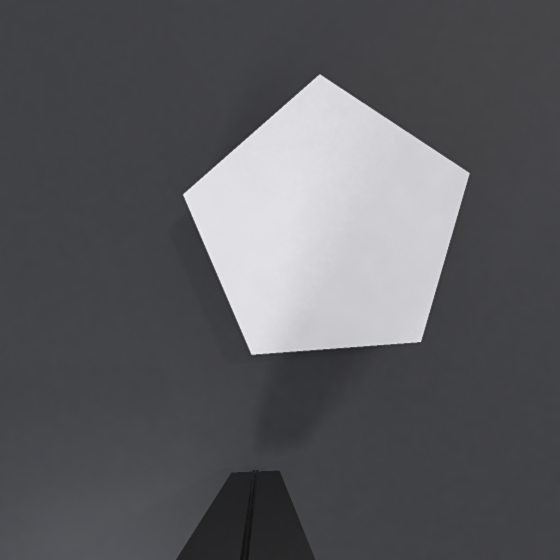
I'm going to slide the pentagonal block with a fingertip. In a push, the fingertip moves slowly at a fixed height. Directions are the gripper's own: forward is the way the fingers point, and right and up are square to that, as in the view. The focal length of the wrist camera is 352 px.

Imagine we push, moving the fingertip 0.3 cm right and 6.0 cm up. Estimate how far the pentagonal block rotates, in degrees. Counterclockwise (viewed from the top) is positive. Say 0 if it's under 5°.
-11
